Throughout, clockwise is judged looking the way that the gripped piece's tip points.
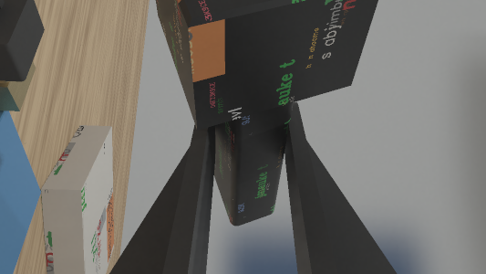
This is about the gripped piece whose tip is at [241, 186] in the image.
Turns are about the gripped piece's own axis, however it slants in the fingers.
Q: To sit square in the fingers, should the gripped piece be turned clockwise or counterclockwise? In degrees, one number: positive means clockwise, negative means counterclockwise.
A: 20
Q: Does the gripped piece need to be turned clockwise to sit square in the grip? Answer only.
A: Yes
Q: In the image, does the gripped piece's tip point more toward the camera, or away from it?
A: Away
